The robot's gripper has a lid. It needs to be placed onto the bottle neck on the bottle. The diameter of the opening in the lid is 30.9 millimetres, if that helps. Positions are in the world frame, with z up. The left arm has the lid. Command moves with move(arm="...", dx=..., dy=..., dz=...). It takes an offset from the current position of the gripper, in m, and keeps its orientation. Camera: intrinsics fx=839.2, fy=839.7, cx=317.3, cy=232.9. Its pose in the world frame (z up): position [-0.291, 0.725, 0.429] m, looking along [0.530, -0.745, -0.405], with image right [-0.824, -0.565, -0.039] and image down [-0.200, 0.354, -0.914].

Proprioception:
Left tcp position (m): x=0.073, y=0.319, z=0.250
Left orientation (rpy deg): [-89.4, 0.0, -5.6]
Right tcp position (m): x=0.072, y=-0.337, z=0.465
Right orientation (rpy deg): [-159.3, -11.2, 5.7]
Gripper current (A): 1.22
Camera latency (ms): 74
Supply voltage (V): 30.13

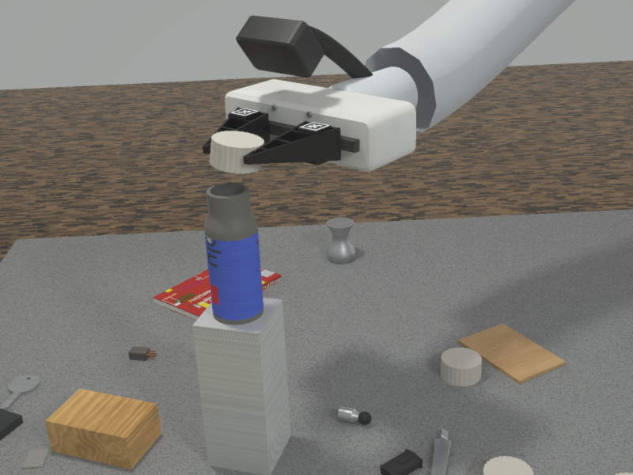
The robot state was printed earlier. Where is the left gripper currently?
x=0.073, y=0.319, z=0.250

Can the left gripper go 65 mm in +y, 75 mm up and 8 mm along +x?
move(arm="left", dx=0.008, dy=0.065, dz=0.075)
